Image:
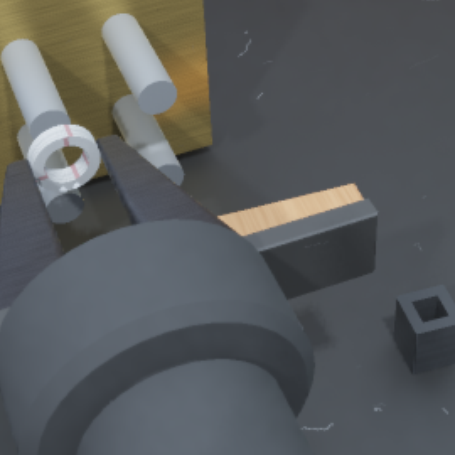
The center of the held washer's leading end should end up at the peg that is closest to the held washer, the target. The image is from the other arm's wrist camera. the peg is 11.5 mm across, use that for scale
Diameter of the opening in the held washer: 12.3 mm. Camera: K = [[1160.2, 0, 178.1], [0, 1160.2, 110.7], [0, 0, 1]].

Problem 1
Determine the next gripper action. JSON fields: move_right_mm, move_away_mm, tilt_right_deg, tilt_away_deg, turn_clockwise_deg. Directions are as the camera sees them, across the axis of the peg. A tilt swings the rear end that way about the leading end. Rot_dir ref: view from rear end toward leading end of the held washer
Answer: {"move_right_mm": -0.2, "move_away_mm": 0.1, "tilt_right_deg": 0, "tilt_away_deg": 0, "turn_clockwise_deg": 0}
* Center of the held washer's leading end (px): [61, 151]
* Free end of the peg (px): [50, 127]
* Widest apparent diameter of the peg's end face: 42 px
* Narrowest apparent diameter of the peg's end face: 32 px
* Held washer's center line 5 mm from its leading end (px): [66, 163]
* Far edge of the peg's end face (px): [56, 141]
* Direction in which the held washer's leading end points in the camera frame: [-0.34, -0.58, 0.74]
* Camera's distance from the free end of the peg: 32.0 cm
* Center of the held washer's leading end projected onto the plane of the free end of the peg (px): [50, 126]
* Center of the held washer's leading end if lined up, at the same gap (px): [60, 152]
